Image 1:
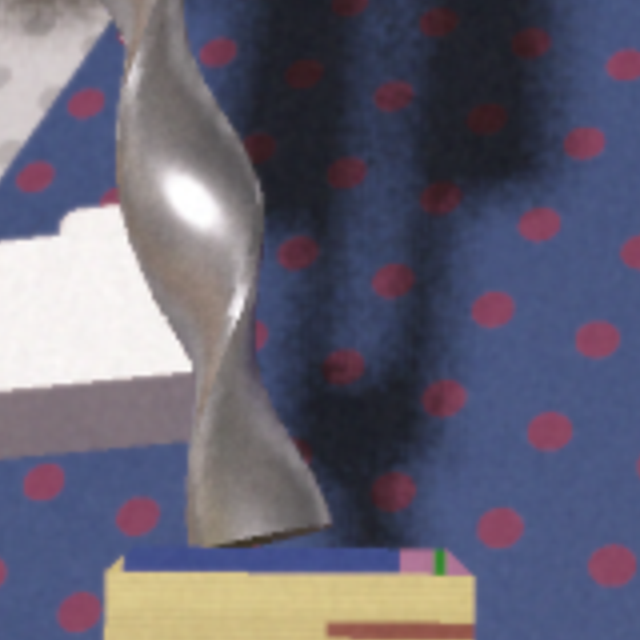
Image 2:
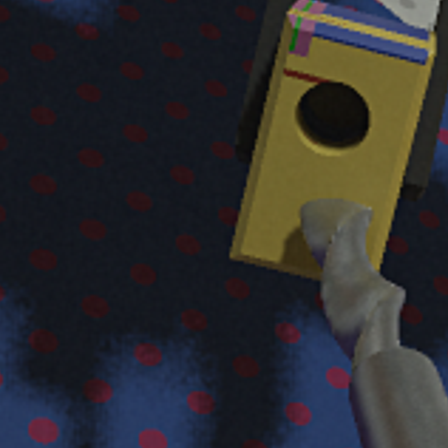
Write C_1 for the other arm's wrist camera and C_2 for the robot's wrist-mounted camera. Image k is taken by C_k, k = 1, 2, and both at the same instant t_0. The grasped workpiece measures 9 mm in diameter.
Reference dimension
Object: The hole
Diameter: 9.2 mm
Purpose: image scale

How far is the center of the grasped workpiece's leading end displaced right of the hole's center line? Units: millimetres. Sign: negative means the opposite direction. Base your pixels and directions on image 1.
-2.8

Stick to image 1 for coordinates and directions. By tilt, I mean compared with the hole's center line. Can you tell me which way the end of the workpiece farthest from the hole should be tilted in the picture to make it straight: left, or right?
Right

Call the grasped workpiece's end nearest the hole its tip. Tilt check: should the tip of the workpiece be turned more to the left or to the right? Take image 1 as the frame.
left

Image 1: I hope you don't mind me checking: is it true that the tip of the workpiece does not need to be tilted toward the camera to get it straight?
Yes

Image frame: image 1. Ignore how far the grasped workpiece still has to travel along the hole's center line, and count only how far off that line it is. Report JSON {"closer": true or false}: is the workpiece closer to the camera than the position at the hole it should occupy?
{"closer": false}

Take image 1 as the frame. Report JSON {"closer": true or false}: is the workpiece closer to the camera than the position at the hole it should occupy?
{"closer": false}
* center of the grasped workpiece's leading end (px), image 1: (262, 540)
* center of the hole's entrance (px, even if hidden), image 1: (310, 553)
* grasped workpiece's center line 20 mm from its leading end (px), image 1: (197, 231)
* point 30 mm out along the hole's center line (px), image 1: (316, 26)
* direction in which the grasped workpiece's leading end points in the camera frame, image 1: [0.21, 0.95, -0.22]
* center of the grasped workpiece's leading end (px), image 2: (335, 213)
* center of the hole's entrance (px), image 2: (332, 118)
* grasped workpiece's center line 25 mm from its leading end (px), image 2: (365, 303)
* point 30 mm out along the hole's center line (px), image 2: (313, 170)
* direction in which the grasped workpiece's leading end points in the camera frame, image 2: [-0.21, -0.39, 0.90]
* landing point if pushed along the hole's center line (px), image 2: (335, 211)
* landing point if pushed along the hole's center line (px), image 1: (262, 558)
